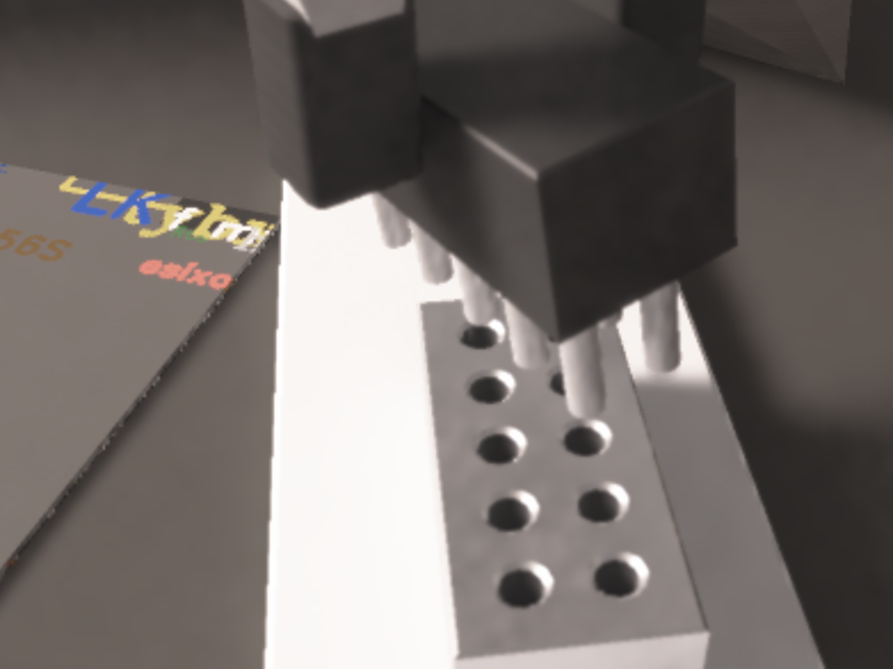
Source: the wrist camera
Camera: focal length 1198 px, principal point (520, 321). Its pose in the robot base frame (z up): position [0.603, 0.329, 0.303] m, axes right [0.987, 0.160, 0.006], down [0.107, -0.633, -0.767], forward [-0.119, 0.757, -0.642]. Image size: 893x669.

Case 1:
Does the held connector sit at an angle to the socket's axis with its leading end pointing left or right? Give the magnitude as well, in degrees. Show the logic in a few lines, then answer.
Leading end at (518, 294)
20 mm back along its center line: (487, 106)
If it were straight, that would be at (520, 104)
The difference has a component of 32.3 px left
At about 12.18 px/mm, that's 32.3 / 12.18 = 2.7 mm
Its upper end leans asin(2.7 / 20) = 8° that way, so its leading end points right
Final answer: right, 8°
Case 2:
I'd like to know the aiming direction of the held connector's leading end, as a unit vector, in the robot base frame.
[0.13, 0.02, -0.99]
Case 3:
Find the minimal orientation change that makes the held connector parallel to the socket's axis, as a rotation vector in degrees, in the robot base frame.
[-1, 8, 0]
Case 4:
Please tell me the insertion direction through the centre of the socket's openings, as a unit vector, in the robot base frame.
[0.00, 0.00, -1.00]
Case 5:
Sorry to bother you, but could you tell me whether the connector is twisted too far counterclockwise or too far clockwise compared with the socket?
Counterclockwise
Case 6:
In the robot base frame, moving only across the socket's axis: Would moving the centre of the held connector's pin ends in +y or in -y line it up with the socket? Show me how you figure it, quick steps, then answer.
Move right ≈ 2.3 mm, along [0.99, 0.14, 0.00]
Move away from the camera ≈ -8.8 mm, along [-0.14, 0.99, 0.00]
y: 2.3 × 0.14 + -8.8 × 0.99 = -8.4 mm
Final answer: -y
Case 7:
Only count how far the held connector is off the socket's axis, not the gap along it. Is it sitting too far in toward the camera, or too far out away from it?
Too far out away from it
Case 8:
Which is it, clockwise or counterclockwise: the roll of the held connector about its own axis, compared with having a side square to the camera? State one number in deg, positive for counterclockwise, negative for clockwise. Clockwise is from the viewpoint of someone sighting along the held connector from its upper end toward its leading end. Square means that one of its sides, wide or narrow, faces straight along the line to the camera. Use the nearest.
29
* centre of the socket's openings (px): (542, 441)
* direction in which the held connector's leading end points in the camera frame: [0.13, 0.76, 0.64]
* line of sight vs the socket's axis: 44°
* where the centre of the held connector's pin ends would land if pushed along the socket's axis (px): (518, 376)
